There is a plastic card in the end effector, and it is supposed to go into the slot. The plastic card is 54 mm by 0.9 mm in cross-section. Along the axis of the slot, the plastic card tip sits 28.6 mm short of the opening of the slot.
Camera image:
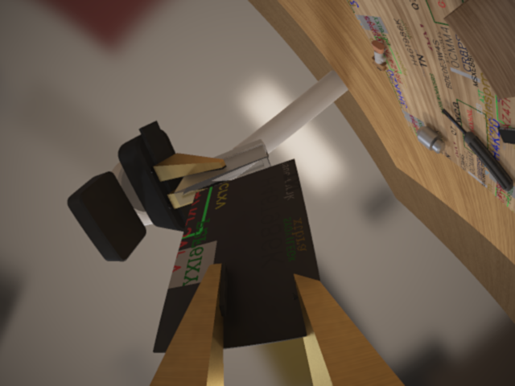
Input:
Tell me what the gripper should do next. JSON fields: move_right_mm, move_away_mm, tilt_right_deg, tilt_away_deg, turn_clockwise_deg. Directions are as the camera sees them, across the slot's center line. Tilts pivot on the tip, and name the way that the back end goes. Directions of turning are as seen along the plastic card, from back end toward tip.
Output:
{"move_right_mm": -11.2, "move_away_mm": 13.3, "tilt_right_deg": 2, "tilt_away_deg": -15, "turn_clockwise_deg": 2}

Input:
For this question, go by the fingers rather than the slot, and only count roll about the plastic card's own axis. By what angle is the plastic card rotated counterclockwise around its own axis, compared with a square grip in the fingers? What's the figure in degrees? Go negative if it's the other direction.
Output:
+19

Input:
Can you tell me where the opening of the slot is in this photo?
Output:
(221, 181)

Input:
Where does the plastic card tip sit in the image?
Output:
(242, 176)

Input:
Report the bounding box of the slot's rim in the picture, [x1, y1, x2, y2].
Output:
[182, 164, 263, 198]

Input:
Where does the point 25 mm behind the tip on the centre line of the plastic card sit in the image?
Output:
(240, 208)

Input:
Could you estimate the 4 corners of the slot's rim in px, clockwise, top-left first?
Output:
(182, 195), (262, 164), (263, 167), (183, 198)

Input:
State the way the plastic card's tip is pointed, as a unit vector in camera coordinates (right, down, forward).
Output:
[0.00, -0.58, 0.81]

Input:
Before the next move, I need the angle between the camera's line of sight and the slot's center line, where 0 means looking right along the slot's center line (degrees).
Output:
19

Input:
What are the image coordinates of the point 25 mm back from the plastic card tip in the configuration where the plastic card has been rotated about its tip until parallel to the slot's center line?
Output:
(243, 194)

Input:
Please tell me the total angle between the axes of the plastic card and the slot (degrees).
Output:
15
